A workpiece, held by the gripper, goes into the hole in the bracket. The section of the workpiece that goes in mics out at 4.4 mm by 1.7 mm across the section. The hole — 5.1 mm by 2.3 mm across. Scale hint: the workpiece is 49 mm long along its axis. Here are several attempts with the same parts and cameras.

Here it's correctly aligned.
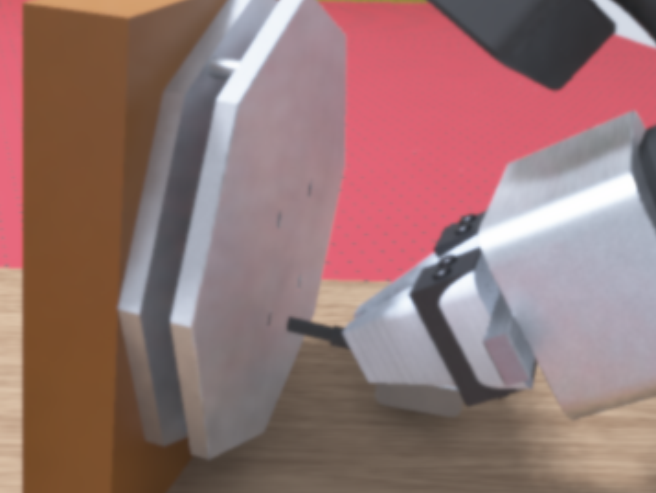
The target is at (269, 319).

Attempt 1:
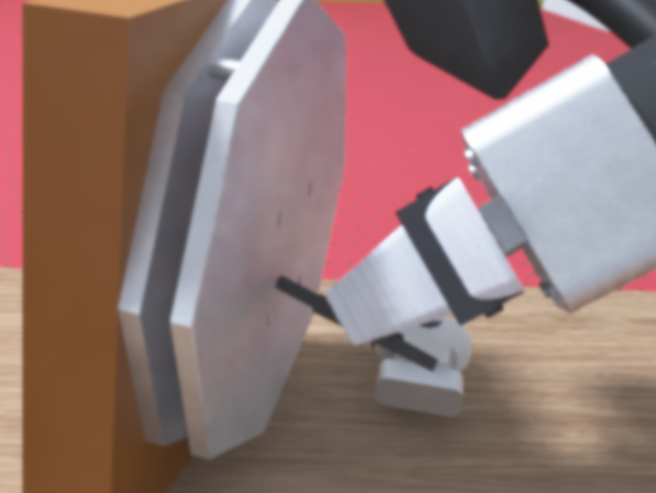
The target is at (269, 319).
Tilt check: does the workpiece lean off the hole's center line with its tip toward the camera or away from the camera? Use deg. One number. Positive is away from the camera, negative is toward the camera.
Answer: +6
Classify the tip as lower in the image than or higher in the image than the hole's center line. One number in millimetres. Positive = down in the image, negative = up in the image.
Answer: -10.8
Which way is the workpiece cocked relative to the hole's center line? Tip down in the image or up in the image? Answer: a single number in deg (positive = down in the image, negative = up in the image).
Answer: -14
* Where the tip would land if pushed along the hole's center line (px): (275, 281)
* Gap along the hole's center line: 0.6 mm

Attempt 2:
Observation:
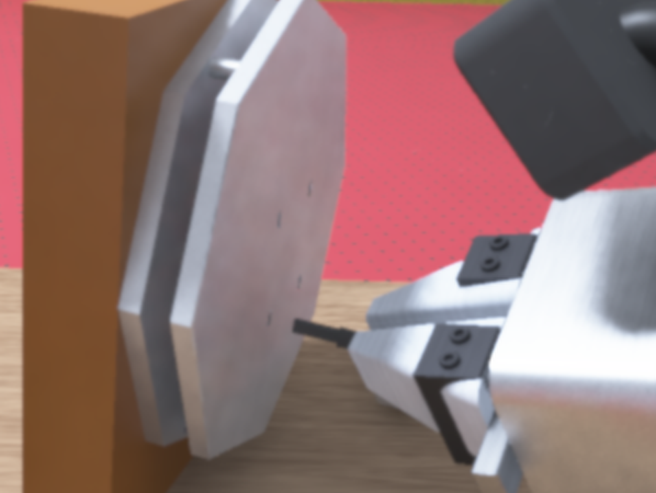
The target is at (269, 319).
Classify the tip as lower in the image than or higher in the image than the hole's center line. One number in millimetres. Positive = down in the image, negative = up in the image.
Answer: 0.0
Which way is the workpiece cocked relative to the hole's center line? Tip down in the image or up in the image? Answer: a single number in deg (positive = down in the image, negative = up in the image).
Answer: 0
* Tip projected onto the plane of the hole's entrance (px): (269, 320)
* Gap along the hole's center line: 7.1 mm

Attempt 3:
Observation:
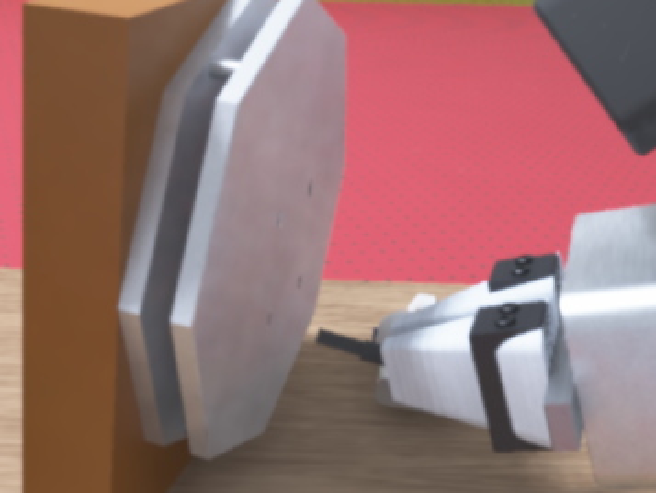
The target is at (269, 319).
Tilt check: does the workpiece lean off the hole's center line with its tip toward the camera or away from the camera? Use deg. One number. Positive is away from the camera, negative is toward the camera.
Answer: -9
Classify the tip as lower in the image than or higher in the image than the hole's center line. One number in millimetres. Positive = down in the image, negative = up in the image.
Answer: +1.1
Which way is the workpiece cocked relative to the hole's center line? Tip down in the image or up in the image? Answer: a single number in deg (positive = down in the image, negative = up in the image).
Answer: -3
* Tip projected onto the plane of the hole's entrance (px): (268, 323)
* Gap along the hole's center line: 14.0 mm

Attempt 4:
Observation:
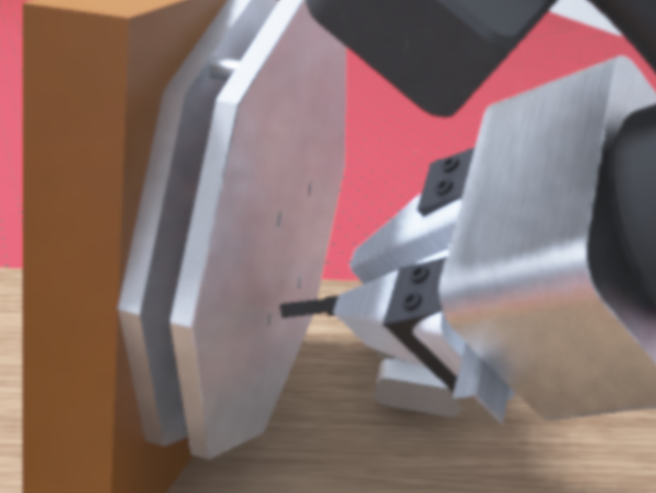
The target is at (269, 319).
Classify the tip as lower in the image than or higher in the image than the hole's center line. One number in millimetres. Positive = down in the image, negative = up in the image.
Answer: -3.0
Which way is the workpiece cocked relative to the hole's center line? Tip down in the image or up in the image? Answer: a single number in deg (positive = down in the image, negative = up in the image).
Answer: +20
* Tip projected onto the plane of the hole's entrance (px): (270, 309)
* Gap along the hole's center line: 3.0 mm

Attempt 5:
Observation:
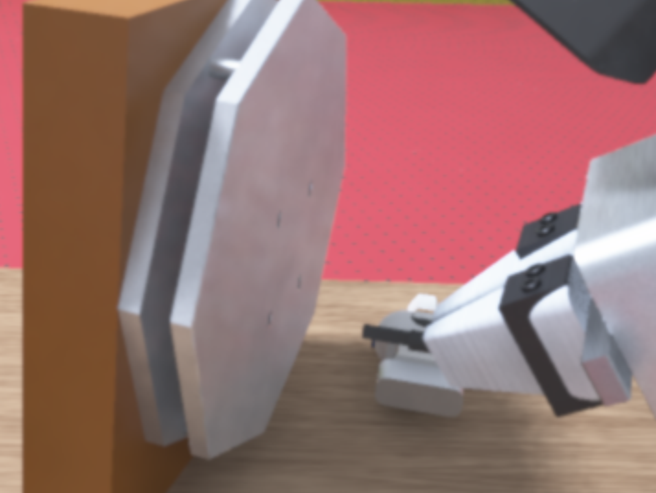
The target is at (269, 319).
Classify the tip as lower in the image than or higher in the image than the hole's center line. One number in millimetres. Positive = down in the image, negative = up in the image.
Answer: -2.9
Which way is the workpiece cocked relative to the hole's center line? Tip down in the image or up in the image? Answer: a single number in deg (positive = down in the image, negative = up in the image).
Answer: +4
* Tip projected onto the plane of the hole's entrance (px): (274, 310)
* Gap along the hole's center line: 25.5 mm

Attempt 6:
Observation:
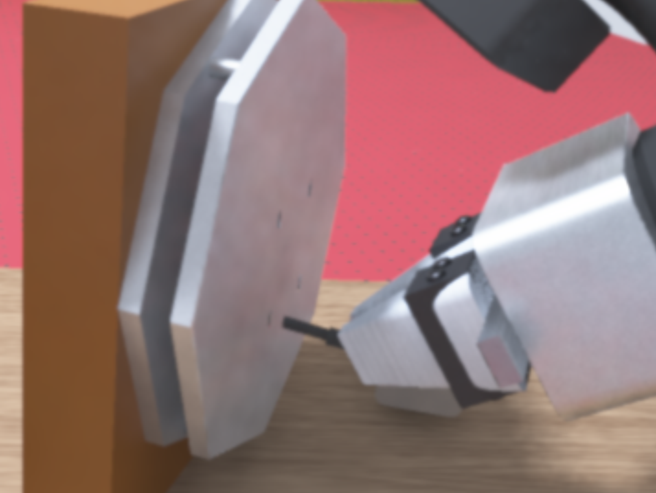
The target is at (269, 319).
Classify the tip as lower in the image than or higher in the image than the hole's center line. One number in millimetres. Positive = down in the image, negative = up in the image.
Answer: -0.3
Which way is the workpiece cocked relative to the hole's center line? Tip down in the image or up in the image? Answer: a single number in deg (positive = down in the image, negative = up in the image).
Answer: -3
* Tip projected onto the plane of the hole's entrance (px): (267, 318)
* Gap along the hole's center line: 4.4 mm

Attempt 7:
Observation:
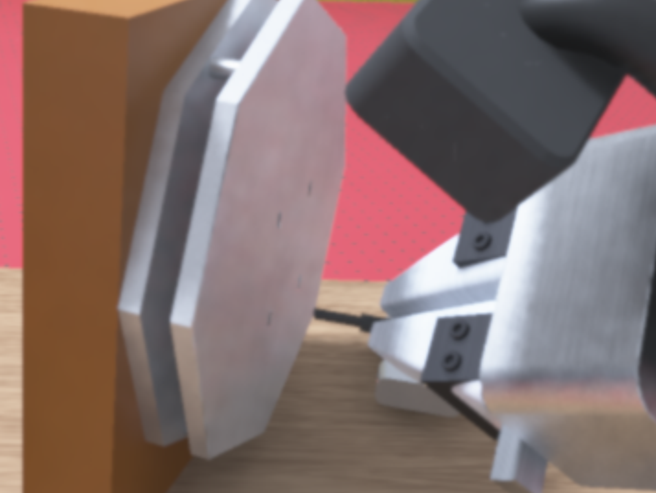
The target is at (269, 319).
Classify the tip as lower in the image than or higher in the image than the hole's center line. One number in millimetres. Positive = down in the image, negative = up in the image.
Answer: -4.5
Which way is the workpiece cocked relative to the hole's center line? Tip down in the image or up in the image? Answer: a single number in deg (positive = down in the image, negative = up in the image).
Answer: +3
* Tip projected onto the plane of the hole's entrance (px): (271, 303)
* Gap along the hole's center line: 12.5 mm
